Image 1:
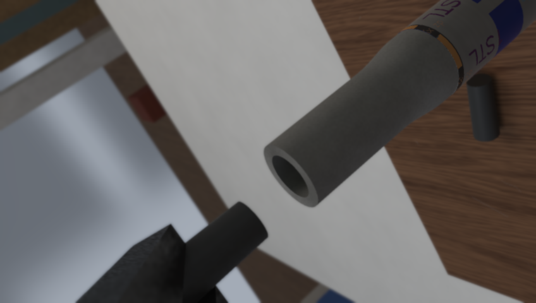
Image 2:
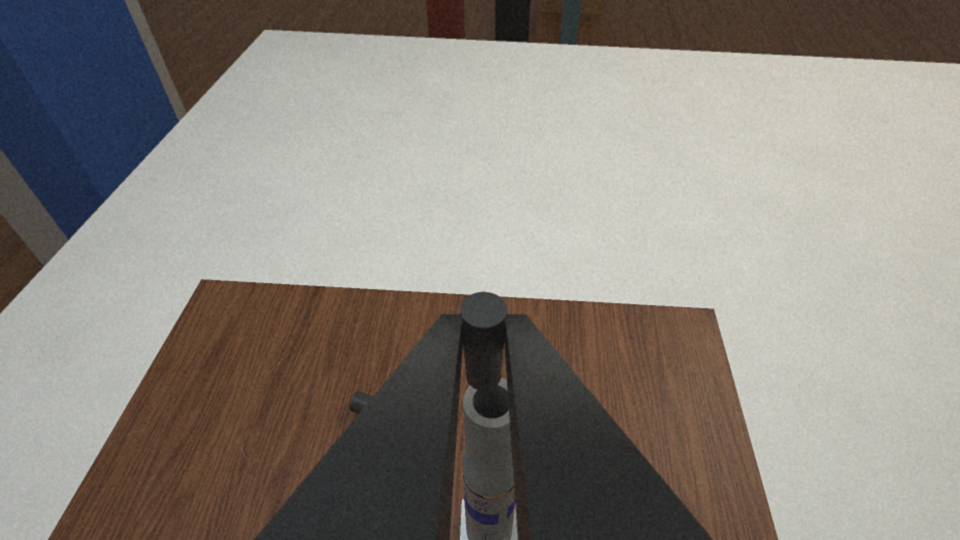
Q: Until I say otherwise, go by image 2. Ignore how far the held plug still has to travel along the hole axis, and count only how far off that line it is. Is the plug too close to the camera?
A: No.
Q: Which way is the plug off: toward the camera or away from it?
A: Away from the camera, 1.1 mm.
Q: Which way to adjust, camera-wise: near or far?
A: Near.
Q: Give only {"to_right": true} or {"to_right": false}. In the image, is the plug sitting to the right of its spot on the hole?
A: {"to_right": false}
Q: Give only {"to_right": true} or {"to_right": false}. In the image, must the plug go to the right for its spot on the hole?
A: {"to_right": true}
